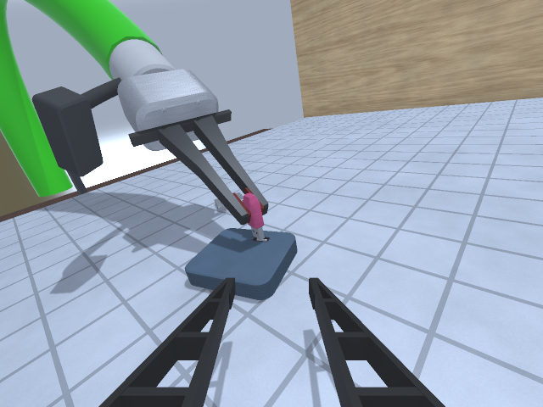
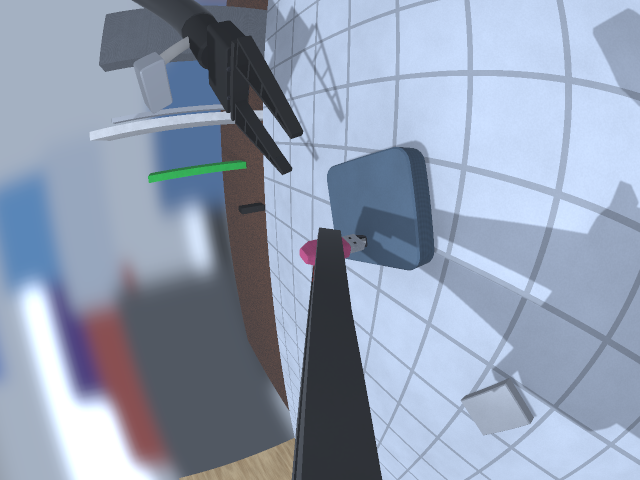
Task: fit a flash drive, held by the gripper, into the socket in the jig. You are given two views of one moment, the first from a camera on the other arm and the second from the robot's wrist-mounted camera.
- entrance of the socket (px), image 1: (261, 239)
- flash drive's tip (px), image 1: (258, 236)
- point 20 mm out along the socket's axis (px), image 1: (256, 218)
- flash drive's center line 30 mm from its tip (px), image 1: (251, 205)
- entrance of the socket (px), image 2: (359, 240)
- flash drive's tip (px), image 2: (358, 241)
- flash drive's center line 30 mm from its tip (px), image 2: (317, 252)
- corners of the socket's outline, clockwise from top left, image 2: (352, 236), (365, 237), (366, 245), (353, 243)
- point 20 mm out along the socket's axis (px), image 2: (333, 247)
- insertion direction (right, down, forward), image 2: [0.83, -0.21, 0.51]
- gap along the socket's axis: 0.20 cm
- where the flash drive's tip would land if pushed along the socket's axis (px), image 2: (361, 240)
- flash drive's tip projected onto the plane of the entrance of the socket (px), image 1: (259, 238)
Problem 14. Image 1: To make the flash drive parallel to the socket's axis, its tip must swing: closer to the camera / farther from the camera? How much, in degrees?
0.0°
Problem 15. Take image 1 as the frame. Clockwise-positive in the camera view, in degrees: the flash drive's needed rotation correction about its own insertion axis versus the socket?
-29.6°
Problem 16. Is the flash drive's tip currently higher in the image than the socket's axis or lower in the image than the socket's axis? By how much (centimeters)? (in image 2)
lower, 0.05 cm
